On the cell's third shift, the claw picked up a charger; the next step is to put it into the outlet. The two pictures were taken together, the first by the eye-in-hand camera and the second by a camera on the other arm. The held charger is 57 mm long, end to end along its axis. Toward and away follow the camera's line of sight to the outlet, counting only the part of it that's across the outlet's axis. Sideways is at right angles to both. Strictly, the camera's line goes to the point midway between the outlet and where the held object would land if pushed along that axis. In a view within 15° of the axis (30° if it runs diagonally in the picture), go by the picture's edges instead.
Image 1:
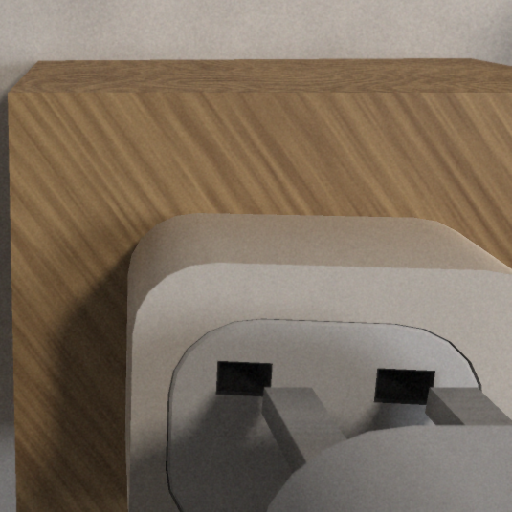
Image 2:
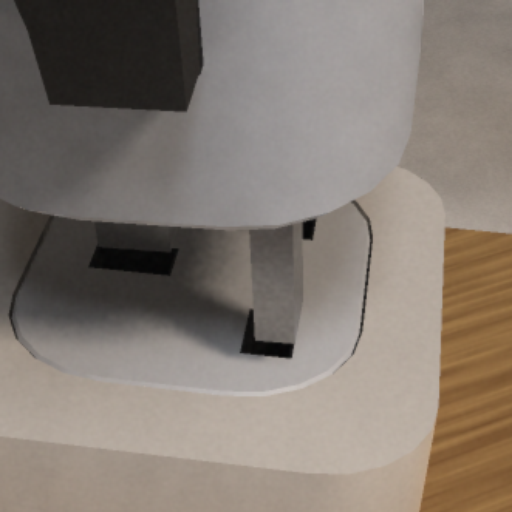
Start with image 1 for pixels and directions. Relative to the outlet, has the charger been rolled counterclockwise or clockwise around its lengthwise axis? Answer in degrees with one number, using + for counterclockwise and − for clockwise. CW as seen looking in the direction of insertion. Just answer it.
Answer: -1

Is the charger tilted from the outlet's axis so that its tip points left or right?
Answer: left

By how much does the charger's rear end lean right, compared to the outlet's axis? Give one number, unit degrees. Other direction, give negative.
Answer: 5

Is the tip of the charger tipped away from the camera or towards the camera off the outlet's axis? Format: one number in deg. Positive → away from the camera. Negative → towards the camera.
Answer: -6
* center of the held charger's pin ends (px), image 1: (357, 457)
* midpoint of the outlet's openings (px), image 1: (318, 441)
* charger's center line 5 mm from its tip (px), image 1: (375, 483)
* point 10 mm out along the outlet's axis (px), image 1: (340, 488)
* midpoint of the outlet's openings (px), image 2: (199, 264)
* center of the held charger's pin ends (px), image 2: (206, 245)
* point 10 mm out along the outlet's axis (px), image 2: (199, 188)
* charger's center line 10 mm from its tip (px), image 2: (200, 170)
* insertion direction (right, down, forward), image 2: [-0.02, 0.74, 0.67]
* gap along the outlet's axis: 5.2 mm
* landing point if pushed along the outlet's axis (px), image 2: (206, 284)
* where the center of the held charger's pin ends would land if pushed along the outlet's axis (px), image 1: (345, 434)
